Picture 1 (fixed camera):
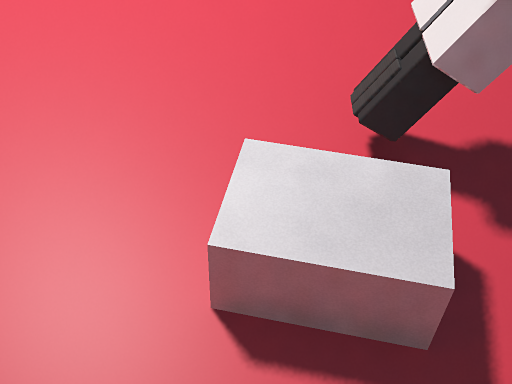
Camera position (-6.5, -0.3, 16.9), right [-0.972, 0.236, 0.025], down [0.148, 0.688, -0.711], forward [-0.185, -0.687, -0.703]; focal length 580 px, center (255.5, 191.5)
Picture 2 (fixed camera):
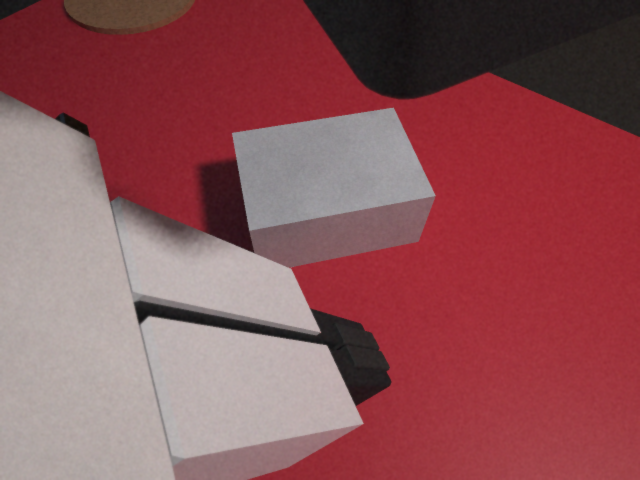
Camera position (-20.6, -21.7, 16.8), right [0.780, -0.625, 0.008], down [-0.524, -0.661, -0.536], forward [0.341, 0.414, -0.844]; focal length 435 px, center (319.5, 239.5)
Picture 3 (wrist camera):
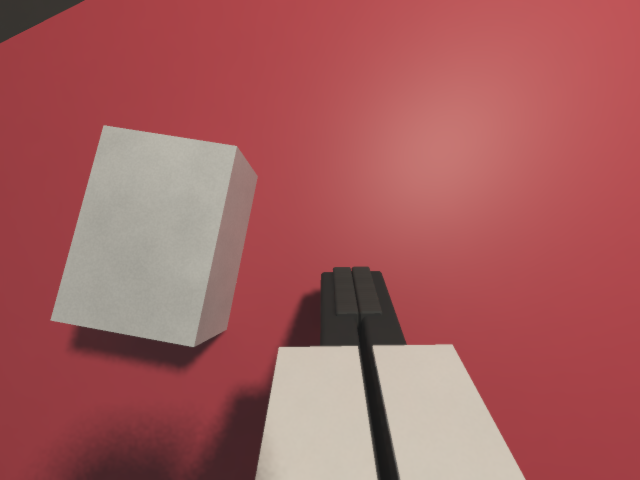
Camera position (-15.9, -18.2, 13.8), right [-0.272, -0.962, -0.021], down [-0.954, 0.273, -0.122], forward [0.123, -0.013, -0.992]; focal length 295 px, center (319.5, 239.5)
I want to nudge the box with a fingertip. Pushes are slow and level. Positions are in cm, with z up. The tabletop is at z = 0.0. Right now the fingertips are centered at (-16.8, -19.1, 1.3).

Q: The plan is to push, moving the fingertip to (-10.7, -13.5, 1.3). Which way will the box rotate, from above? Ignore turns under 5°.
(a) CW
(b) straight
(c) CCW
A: c
